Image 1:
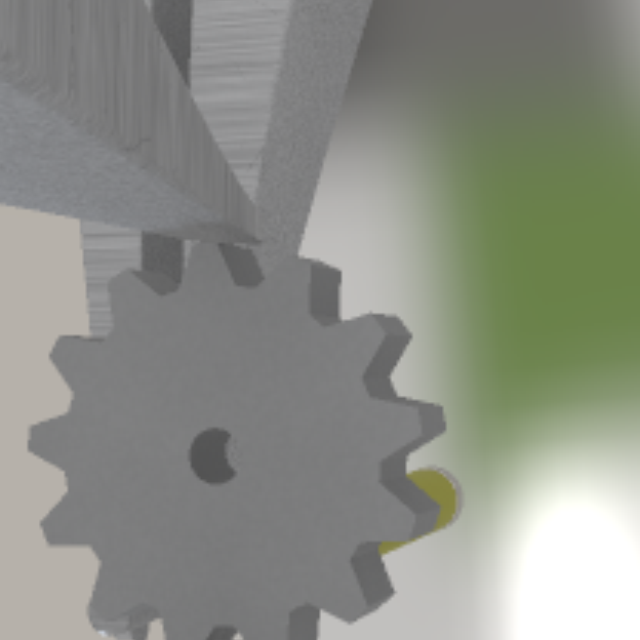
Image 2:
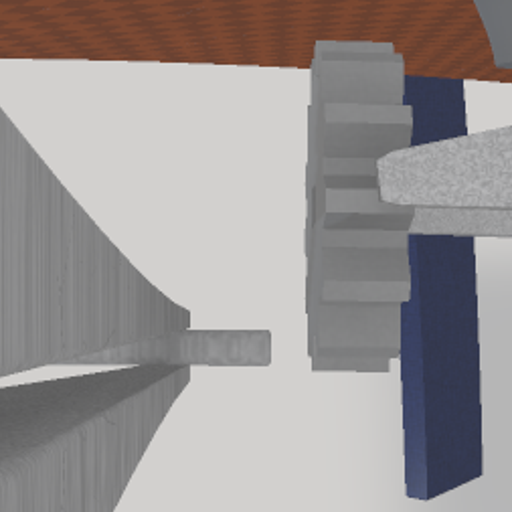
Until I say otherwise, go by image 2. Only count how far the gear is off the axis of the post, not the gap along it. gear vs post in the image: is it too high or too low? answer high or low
high
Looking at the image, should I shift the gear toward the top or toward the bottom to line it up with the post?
Shift it toward the bottom of the image.
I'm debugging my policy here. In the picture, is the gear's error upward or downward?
Upward
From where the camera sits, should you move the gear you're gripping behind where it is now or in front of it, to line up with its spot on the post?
Behind
